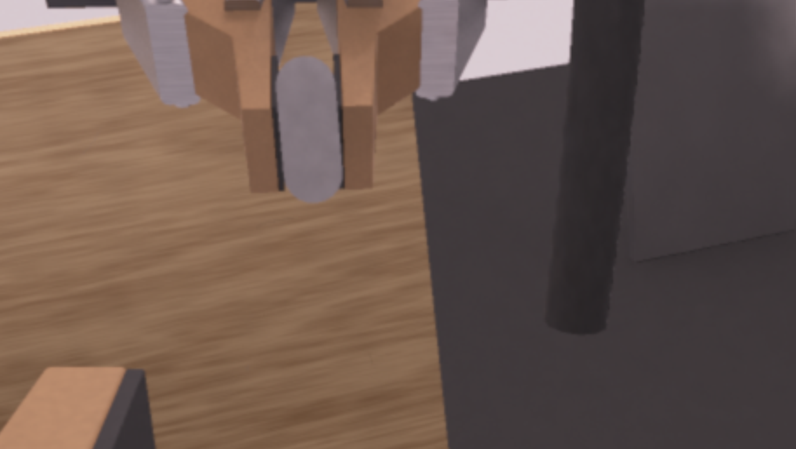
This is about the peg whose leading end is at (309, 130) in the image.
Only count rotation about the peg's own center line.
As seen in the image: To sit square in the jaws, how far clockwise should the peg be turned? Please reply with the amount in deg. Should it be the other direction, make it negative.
2

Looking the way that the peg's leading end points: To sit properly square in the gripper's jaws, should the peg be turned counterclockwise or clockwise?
Counterclockwise
